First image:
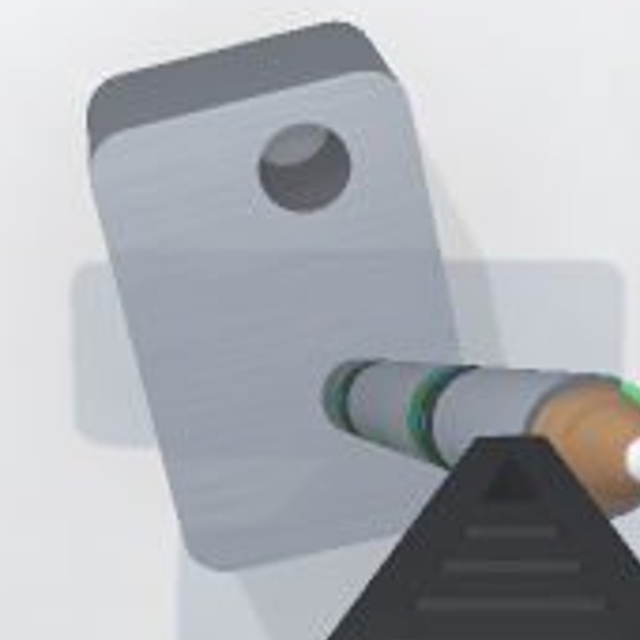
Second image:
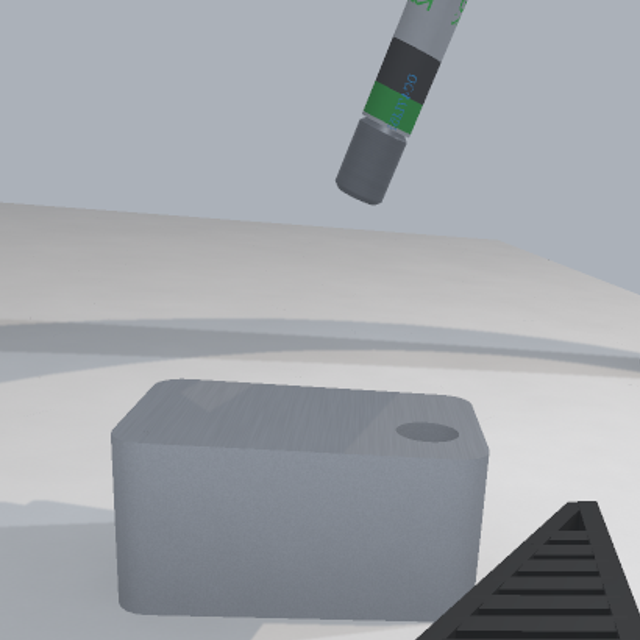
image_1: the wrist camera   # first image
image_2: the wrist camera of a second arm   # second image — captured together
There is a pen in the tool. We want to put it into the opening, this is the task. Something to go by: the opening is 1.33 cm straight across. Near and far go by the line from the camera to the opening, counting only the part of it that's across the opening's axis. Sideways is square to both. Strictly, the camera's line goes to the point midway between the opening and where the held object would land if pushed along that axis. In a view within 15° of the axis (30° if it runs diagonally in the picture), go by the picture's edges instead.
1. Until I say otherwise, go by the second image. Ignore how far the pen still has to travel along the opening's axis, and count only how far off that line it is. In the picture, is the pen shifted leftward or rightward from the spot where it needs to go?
It's shifted leftward.
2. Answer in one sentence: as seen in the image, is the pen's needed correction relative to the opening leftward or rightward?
Its needed correction is rightward.
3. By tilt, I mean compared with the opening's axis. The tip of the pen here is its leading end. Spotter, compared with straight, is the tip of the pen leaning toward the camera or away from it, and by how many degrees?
Away from the camera, 3.4°
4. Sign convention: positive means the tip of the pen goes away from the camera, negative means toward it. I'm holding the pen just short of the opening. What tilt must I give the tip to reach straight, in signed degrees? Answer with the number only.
-3.4
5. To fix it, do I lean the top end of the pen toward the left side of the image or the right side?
Left side
